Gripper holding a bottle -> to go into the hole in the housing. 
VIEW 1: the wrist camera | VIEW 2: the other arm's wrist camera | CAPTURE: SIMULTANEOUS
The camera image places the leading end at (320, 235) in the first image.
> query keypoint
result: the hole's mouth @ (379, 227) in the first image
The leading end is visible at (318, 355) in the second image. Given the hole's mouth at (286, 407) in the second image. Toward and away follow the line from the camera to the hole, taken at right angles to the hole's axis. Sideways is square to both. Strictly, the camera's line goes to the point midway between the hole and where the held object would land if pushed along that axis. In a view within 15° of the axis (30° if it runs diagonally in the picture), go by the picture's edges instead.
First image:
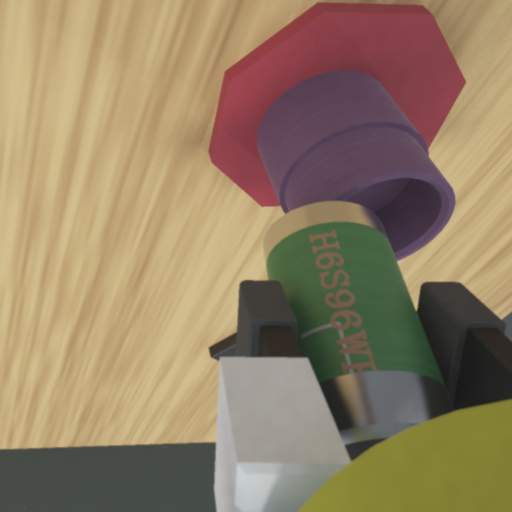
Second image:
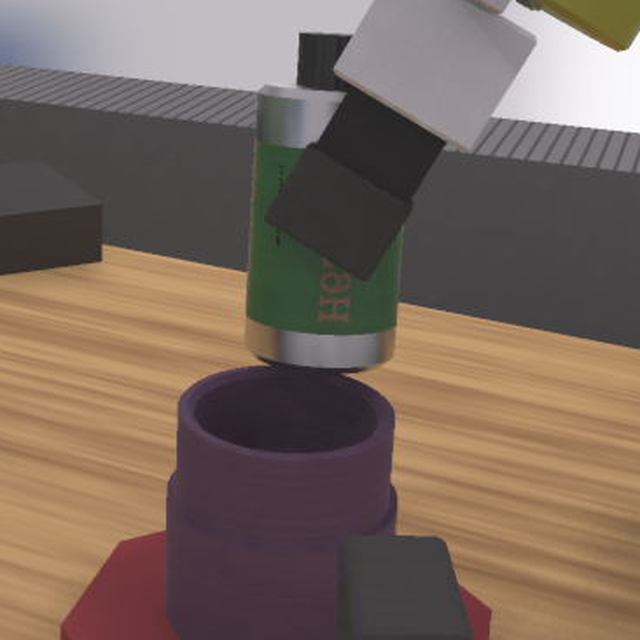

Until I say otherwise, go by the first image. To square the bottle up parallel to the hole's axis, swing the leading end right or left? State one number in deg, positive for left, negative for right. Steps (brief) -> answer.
Leading end at (320, 235)
50 mm back along its center line: (365, 401)
If it were straight, that would be at (396, 399)
The difference has a component of 27.7 px left
At about 4.32 px/mm, that's 27.7 / 4.32 = 6.4 mm
Its tail end leans asin(6.4 / 50) = 7° that way, so its leading end points right
=> 7
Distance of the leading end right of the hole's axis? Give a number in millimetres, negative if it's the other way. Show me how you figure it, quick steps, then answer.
Leading end at (320, 235), hole at (379, 227)
Gap along the axis ≈ 4.0 mm
Pushed straight in, it lands at (315, 225)
Its miss has a component of 55.8 px left
Scale that way ≈ 3.29 px/mm
Offset = 55.8 / 3.29 = 17.0 mm
=> -17.0
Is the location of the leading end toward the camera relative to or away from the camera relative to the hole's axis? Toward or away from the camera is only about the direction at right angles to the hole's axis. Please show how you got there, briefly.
The first image: leading end at (320, 235), hole at (379, 227)
The second image: leading end at (318, 355), hole at (286, 407)
Let g be the gap along the axis, d the offset away from the first image's camera, and s the offset to the right in the first image
s ≈ -17.0 mm
In the first image it looks -5.0 mm out along the axis: 0.84 g + 0.54 d + 0.03 s = -5.0
In the second image it looks 6.9 mm across the axis (right is positive): -0.92 d + 0.39 s = 6.9
Solving: g = 4.1 mm, d = -14.7 mm
=> Toward
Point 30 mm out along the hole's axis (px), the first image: (426, 309)
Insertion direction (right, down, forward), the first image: [-0.13, -0.67, 0.73]
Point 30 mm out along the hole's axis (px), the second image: (292, 281)
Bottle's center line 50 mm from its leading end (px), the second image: (331, 145)
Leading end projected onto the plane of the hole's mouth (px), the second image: (317, 371)
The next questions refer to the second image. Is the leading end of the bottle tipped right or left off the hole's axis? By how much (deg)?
0 degrees
